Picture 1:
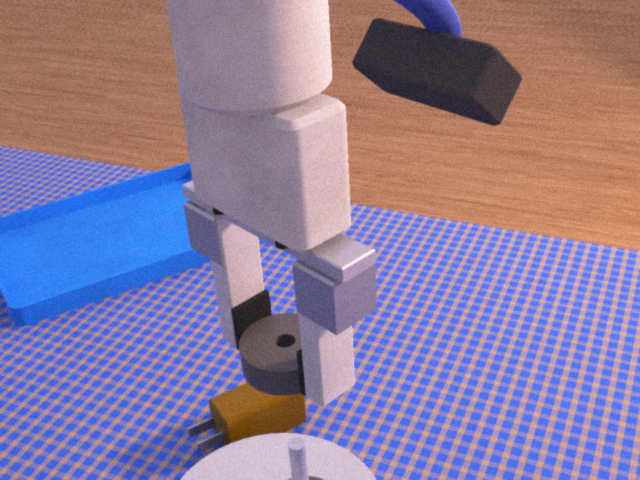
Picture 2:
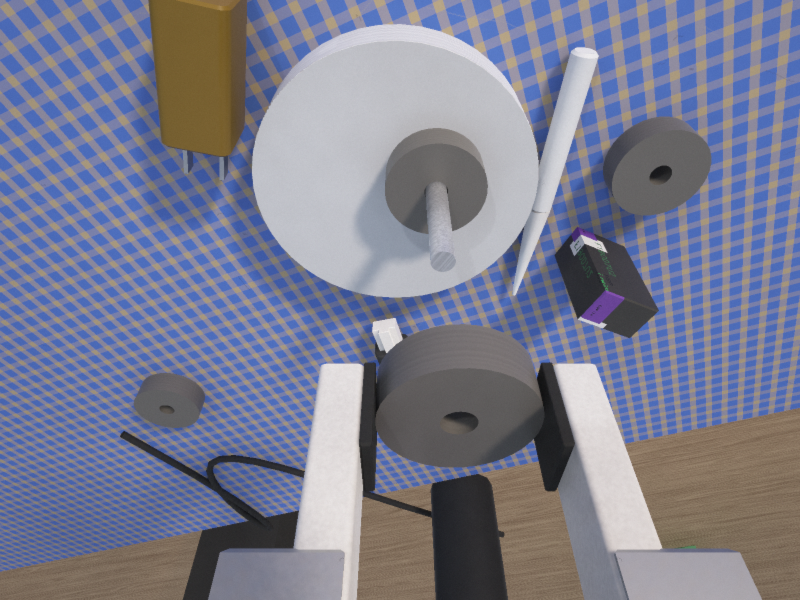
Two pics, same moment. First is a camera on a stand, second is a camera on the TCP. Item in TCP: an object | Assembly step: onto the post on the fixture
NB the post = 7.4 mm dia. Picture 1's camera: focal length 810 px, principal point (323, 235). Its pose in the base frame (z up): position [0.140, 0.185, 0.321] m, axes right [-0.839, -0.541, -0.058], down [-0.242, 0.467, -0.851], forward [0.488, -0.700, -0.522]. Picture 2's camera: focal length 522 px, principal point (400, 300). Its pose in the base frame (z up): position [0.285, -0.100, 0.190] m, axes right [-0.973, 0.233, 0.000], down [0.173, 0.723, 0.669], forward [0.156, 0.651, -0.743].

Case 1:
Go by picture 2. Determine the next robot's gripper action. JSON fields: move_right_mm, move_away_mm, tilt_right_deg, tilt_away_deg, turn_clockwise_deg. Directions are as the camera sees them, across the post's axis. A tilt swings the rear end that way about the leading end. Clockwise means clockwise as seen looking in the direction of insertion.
{"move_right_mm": 0.0, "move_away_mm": -0.2, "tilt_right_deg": 0, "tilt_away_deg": 0, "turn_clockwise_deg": 0}
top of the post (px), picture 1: (296, 443)
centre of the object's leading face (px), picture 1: (287, 364)
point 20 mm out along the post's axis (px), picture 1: (292, 408)
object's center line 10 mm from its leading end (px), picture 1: (285, 345)
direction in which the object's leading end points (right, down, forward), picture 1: [0.06, 0.85, 0.52]
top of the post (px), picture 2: (443, 261)
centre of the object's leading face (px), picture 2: (454, 378)
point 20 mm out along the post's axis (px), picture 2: (447, 308)
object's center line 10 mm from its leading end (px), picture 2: (458, 414)
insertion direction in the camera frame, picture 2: [0.00, -0.67, 0.74]
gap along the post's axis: 43.1 mm
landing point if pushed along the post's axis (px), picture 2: (443, 262)
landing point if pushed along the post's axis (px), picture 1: (296, 443)
